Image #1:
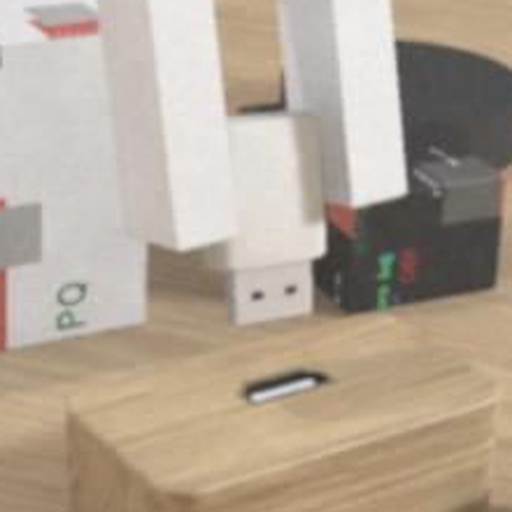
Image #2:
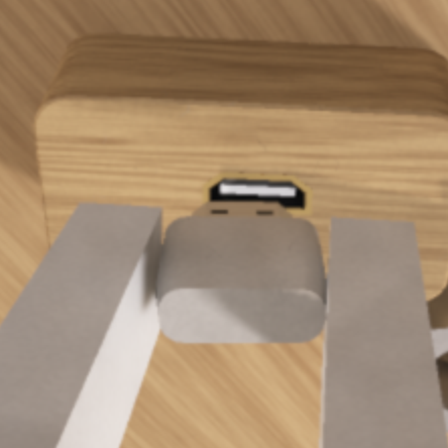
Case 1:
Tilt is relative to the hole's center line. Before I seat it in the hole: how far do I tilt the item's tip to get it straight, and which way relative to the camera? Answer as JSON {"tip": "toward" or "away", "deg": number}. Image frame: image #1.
{"tip": "away", "deg": 13}
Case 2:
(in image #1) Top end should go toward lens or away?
toward
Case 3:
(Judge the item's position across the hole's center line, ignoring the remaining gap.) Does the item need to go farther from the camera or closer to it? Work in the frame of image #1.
Closer to the camera, by 2 mm.
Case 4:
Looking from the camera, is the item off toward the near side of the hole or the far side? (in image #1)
Far side
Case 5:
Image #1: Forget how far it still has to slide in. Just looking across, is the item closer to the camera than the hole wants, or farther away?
farther away
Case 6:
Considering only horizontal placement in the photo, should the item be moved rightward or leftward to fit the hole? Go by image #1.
It should be moved rightward.
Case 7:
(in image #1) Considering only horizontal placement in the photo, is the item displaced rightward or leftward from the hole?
It's displaced leftward.
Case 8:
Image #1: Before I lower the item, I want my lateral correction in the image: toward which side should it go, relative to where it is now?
The right.
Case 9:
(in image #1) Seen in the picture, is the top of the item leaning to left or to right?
left
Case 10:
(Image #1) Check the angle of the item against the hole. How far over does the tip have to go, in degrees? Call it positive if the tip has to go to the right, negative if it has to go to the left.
-4°
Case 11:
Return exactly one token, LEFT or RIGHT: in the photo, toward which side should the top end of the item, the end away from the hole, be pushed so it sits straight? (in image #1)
RIGHT
